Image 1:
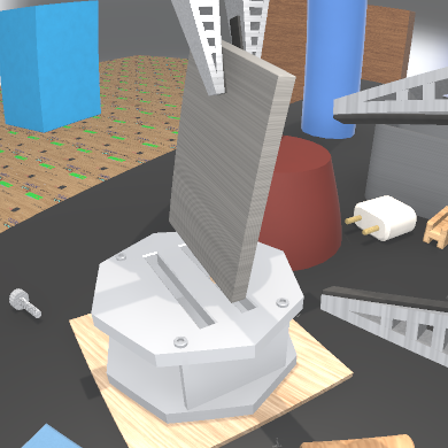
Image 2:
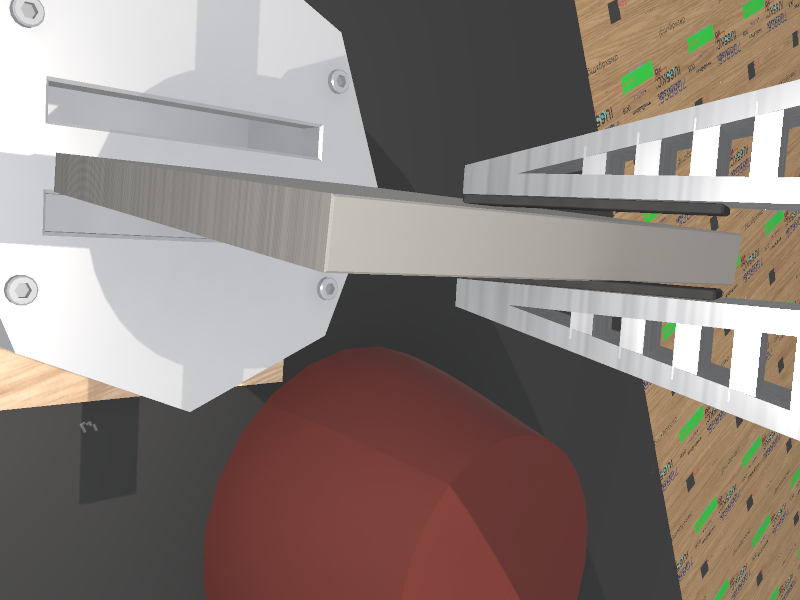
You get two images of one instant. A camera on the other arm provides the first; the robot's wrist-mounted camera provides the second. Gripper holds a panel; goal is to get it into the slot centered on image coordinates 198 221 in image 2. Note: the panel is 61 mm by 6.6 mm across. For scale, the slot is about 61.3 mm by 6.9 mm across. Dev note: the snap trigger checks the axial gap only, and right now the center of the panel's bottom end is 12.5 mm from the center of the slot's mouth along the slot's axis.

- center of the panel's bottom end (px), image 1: (203, 257)
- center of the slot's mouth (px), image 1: (214, 273)
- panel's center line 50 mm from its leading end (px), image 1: (218, 153)
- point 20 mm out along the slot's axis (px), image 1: (213, 235)
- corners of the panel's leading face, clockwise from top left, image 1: (168, 221), (181, 219), (245, 299), (231, 303)
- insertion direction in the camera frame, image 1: [-0.08, 0.86, 0.50]
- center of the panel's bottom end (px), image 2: (222, 188)
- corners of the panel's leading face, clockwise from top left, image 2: (55, 152), (357, 185), (353, 216), (53, 191)
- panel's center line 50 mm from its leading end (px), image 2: (365, 212)
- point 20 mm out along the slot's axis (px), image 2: (254, 225)
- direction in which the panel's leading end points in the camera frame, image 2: [-0.59, -0.18, 0.79]
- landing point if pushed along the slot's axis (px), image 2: (189, 187)
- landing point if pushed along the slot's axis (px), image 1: (203, 280)
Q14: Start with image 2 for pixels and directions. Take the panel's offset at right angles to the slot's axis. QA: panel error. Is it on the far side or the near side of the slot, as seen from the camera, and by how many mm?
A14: Near side, 2 mm
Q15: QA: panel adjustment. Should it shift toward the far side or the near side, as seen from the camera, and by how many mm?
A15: Far side, 2 mm
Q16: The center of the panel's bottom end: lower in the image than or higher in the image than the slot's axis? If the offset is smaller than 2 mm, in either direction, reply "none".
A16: higher
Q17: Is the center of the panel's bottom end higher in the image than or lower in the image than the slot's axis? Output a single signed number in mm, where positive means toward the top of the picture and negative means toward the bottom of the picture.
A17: 7
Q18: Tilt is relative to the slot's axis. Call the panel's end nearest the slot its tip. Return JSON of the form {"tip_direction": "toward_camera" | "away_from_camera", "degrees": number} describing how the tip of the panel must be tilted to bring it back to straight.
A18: {"tip_direction": "toward_camera", "degrees": 8}
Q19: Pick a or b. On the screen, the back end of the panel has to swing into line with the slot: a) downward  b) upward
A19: b
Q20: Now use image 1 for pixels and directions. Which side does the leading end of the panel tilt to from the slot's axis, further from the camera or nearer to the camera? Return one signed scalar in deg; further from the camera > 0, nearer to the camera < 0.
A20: 5
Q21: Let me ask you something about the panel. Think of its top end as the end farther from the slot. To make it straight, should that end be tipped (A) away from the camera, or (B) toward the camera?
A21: A
